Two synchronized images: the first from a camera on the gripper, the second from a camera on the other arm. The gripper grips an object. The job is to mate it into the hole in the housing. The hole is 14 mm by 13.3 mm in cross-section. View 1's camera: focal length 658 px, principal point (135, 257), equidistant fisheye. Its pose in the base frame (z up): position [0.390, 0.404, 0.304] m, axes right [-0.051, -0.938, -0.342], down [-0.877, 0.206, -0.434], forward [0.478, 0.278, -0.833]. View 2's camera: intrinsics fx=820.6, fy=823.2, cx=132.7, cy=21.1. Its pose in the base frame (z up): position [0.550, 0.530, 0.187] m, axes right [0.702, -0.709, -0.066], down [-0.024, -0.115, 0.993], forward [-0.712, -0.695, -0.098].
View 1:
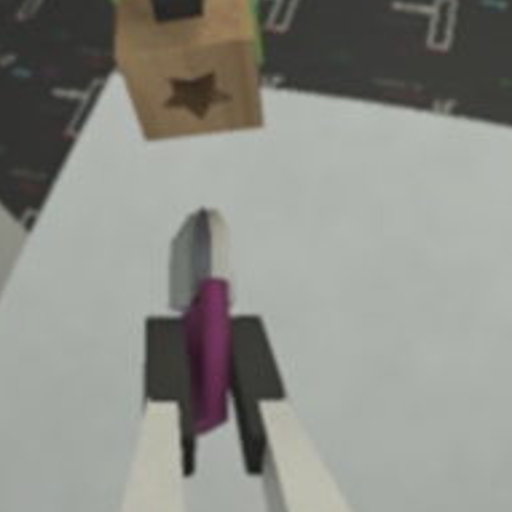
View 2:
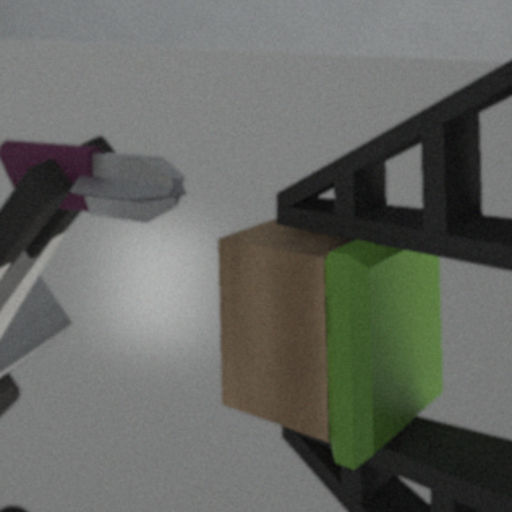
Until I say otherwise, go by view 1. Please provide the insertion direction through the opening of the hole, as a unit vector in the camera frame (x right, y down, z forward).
[0.01, -0.88, 0.47]

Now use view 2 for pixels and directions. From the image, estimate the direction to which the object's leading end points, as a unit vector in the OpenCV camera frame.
[0.77, -0.04, -0.64]

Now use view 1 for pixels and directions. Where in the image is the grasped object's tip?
(204, 214)

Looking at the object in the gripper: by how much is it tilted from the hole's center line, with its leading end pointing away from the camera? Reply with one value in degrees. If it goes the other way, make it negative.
1

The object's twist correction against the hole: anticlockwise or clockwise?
The twist correction is anticlockwise.

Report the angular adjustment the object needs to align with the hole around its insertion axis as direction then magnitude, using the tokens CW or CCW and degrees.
CCW 28

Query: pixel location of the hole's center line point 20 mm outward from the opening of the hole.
(200, 186)

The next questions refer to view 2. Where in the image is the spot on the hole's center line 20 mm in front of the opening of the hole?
(165, 276)

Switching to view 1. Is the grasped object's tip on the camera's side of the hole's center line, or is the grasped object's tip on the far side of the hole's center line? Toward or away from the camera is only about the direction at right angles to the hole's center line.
Far side

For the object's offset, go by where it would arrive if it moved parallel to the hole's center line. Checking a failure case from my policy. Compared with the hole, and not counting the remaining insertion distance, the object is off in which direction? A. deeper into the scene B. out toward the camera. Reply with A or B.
A

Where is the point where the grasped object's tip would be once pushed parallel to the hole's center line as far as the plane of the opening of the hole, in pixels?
(200, 147)

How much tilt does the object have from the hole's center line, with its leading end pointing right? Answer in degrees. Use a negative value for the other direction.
2

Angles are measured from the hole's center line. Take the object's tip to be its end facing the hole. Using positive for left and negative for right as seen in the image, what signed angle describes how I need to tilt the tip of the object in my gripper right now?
2°

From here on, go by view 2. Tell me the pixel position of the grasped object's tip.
(177, 189)

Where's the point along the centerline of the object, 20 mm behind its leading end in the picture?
(91, 179)

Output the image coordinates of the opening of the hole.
(262, 299)

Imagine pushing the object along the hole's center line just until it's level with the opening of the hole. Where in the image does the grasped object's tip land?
(255, 200)

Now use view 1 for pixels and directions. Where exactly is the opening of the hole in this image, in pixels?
(195, 95)

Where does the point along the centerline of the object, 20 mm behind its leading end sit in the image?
(204, 311)
